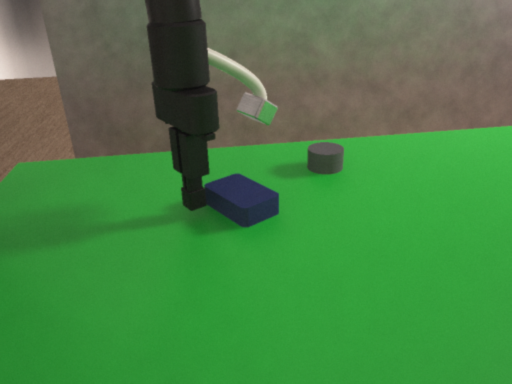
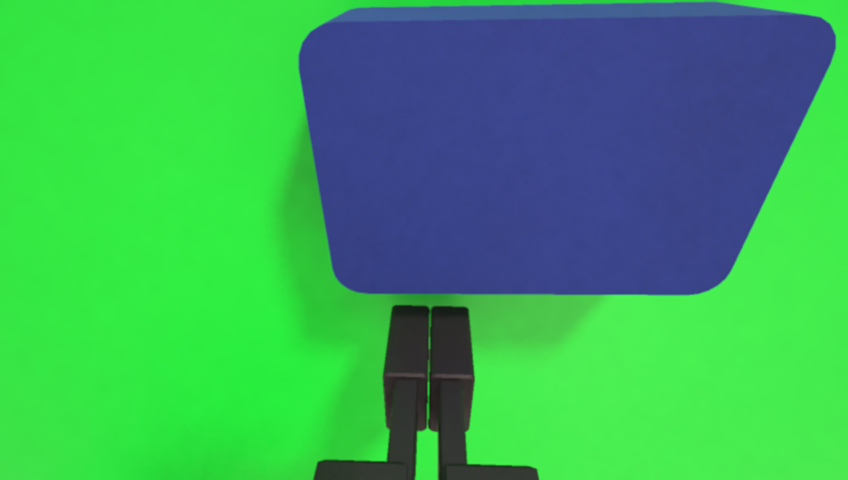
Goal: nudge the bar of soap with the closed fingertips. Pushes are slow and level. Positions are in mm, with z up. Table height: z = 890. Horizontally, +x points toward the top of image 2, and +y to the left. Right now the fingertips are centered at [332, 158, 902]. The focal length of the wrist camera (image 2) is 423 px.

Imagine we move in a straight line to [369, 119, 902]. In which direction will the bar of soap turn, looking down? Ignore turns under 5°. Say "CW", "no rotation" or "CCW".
CCW
